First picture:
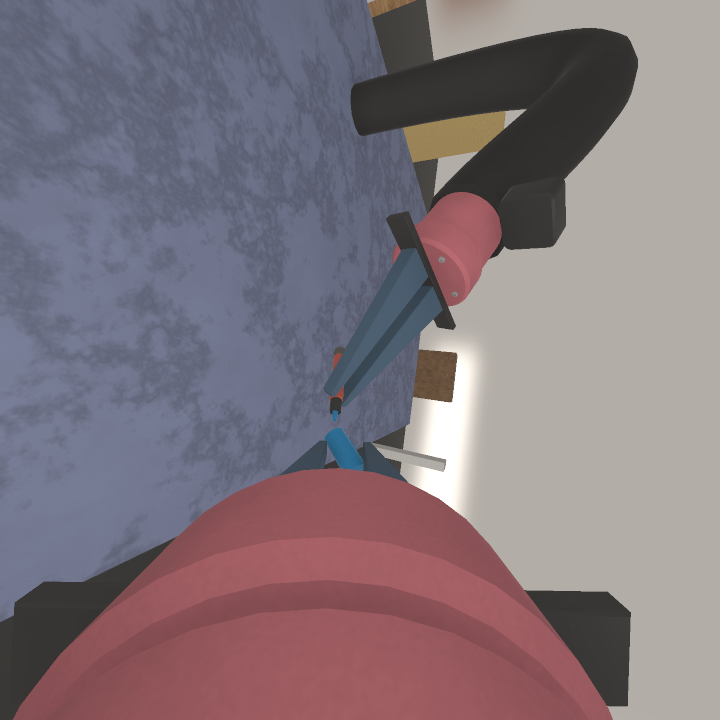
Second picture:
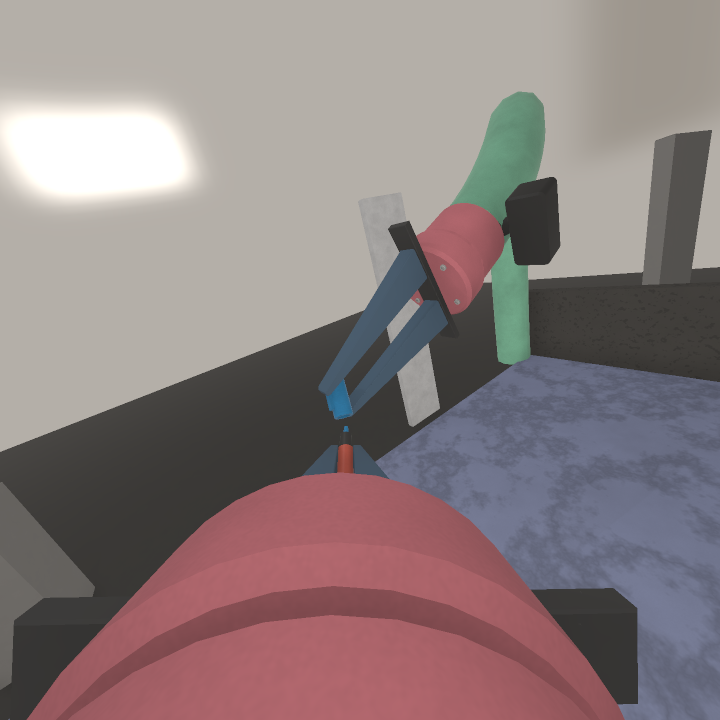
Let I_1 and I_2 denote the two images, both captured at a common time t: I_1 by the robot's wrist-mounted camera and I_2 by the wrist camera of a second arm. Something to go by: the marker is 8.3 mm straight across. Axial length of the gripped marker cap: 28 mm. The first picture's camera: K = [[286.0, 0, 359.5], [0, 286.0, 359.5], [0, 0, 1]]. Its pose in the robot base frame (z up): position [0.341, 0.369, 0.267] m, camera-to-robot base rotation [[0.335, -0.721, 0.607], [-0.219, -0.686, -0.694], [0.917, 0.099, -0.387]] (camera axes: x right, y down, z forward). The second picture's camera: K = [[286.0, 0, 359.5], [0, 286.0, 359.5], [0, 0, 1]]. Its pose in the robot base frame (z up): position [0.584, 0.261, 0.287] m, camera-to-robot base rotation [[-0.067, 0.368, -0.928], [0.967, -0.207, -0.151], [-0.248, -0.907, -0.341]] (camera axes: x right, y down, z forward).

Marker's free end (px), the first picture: (334, 420)
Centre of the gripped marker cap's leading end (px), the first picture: (333, 434)
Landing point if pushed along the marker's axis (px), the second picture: (343, 427)
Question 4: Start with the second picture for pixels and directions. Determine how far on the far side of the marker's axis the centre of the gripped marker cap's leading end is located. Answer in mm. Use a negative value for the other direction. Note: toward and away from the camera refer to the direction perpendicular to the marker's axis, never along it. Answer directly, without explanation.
1.1
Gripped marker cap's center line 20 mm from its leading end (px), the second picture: (337, 389)
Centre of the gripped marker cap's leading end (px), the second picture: (344, 416)
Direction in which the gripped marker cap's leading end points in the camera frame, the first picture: [-0.52, -0.62, 0.59]
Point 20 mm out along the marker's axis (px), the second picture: (346, 404)
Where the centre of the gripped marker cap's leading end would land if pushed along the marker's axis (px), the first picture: (334, 421)
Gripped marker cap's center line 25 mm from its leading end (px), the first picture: (353, 467)
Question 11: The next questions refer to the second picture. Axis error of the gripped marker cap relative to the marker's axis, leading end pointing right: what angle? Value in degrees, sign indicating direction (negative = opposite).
16
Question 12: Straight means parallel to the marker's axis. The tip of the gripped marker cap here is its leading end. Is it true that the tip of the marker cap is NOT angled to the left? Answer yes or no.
yes
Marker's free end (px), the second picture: (346, 426)
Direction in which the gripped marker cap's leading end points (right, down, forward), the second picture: [0.27, 0.90, -0.34]
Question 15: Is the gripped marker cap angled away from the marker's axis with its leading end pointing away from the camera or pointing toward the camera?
Away
